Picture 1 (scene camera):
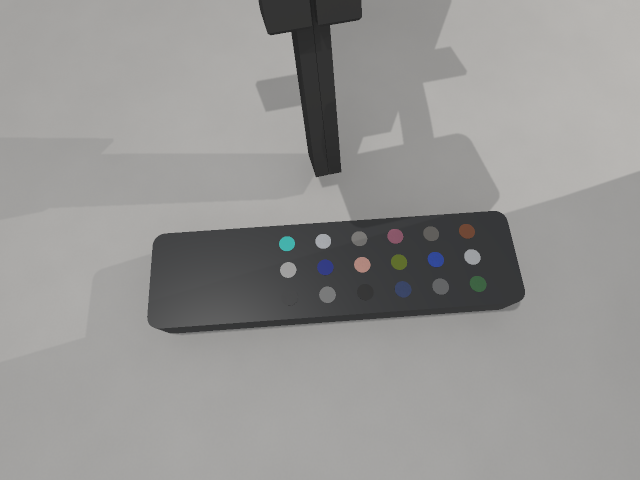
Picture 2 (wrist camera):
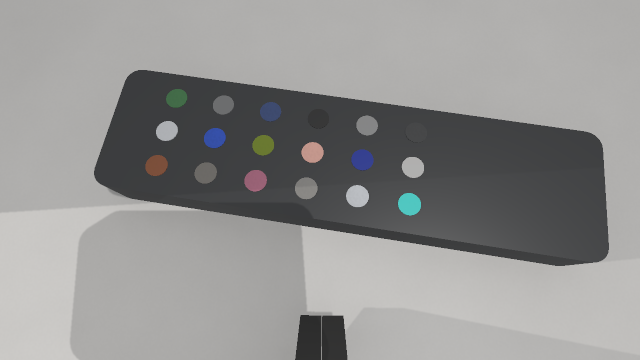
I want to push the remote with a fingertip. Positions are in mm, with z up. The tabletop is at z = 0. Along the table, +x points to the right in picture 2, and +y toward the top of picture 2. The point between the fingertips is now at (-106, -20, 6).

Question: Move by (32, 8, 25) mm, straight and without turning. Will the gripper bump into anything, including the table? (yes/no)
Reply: no
